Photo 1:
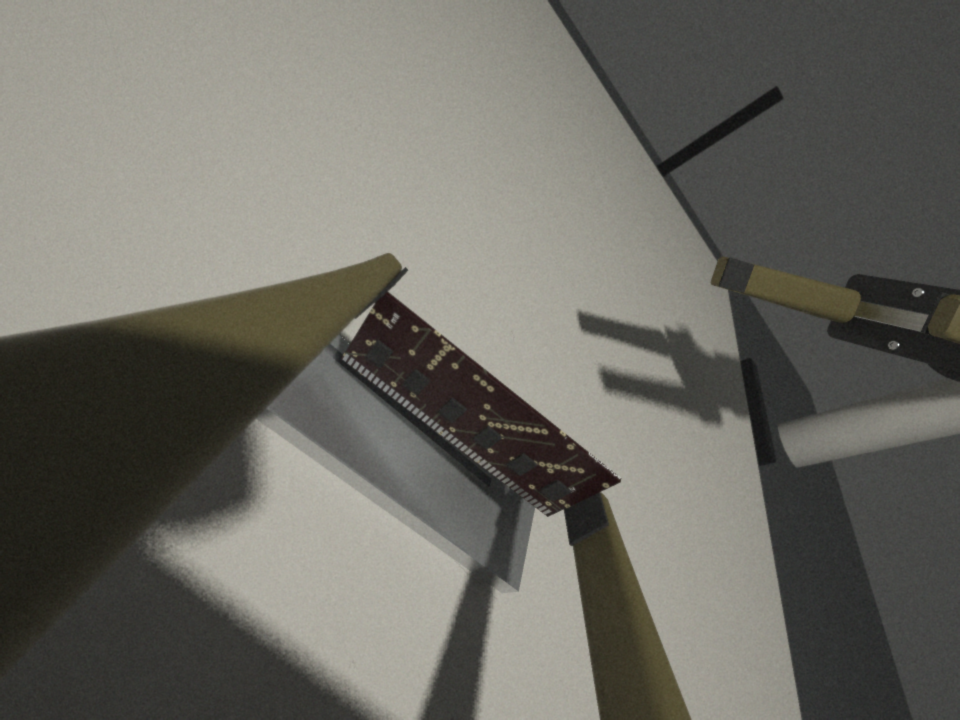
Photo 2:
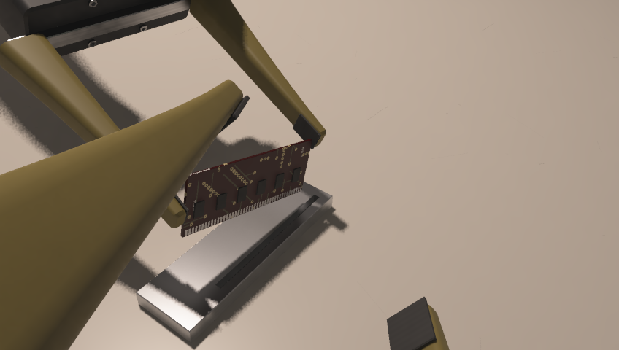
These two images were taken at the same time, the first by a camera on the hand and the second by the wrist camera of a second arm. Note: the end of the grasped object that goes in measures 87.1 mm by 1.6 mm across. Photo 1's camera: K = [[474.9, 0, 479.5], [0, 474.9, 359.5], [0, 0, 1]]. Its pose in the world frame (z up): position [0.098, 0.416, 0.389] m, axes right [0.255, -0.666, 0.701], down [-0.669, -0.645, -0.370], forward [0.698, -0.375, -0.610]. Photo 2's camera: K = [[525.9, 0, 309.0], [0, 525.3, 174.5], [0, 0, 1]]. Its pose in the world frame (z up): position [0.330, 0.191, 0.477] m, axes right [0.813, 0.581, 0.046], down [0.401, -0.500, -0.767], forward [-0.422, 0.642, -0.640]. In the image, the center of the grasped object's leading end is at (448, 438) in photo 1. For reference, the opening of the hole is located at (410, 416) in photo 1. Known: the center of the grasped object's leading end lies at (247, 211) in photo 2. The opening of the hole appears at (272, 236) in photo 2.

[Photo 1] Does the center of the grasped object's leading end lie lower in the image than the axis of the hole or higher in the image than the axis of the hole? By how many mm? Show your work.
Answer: Leading end at (448, 438), hole at (410, 416)
Gap along the axis ≈ 18.8 mm
Pushed straight in, it lands at (413, 453)
Its miss has a component of 34.7 px toward the bottom of the picture
Scale that way ≈ 2.77 px/mm
Offset = 34.7 / 2.77 = 12.5 mm
Answer: 12.5 mm lower
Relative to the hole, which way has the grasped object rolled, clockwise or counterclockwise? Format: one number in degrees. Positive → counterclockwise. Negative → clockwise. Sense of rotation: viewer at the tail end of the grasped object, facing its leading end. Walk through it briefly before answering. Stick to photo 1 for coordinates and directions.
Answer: Across its leading end, its midline runs from (347, 361) to (543, 511)
Matched to the hole, that would run from (338, 372) to (546, 497)
So it's rolled about 8° clockwise
Answer: -8
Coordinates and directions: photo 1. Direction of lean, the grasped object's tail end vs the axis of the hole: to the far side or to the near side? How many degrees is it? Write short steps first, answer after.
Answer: If it were straight, the grasped object would be seen about 45° from end-on
It's seen about 38° from end-on
Its tail end leans 45 - 38 = 7° to the near side, so its leading end points to the far side
Answer: 7 degrees to the near side
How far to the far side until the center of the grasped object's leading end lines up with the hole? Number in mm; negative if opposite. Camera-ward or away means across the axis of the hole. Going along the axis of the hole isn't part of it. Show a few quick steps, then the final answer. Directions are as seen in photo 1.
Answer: Photo 1: leading end at (448, 438), hole at (410, 416)
Photo 2: leading end at (247, 211), hole at (272, 236)
Let g be the gap along the axis, d the offset away from photo 1's camera, and s the offset downward in photo 1
s ≈ 12.5 mm
In photo 1 it looks 8.0 mm out along the axis: 0.67 g + 0.74 d - 0.04 s = 8.0
In photo 2 it looks 14.1 mm out along the axis: 0.69 g - 0.69 d - 0.21 s = 14.1
Solving: g = 18.7 mm, d = -5.5 mm
Answer: +5.5
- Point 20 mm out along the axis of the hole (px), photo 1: (446, 399)
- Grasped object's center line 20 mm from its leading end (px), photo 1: (479, 412)
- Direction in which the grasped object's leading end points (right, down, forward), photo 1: [-0.52, 0.52, 0.68]
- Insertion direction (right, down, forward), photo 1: [-0.70, 0.37, 0.61]
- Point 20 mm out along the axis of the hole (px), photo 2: (272, 211)
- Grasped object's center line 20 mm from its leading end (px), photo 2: (252, 180)
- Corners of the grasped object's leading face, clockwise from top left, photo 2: (184, 234), (297, 190), (299, 192), (186, 236)
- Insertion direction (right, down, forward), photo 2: [-0.05, 0.77, 0.64]
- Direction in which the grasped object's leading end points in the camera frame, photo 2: [-0.19, 0.87, 0.46]
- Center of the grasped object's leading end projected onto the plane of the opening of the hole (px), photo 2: (248, 235)
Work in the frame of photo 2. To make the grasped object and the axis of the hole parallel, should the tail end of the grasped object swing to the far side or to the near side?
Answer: Near side
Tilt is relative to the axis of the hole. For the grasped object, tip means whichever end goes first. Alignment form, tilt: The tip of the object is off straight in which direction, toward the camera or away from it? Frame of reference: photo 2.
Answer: The tip is off straight by 11° toward the camera.
